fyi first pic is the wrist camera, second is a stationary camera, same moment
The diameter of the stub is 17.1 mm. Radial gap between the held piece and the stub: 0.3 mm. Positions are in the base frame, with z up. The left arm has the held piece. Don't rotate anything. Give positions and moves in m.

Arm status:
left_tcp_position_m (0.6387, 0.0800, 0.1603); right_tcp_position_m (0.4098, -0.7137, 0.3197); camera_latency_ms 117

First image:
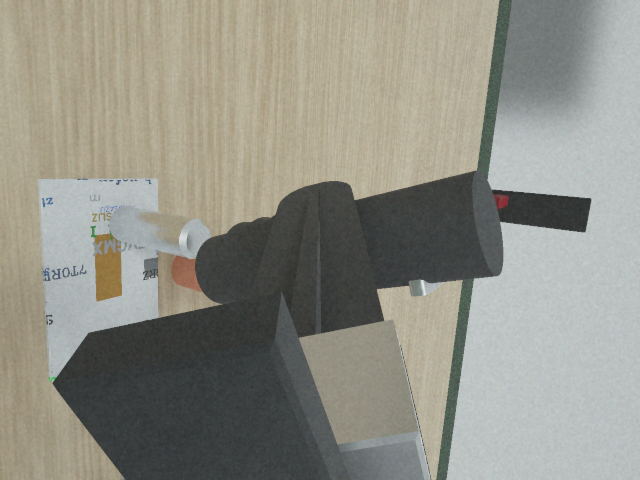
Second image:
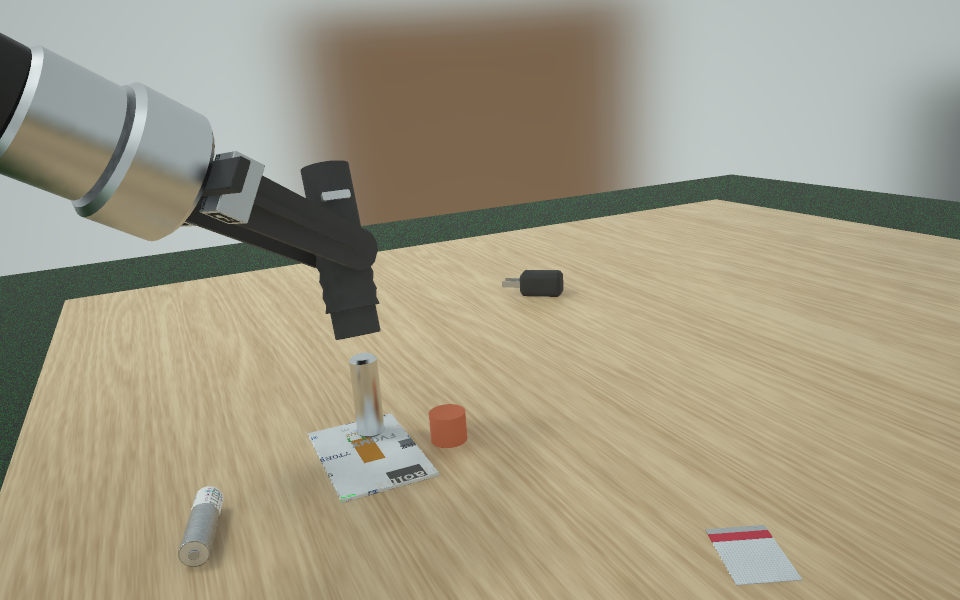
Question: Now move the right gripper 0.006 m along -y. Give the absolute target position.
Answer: (0.4098, -0.7197, 0.3197)
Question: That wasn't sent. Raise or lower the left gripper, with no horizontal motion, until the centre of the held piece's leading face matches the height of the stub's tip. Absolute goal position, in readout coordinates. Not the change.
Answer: (0.6387, 0.0800, 0.1435)
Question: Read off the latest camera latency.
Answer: 117 ms
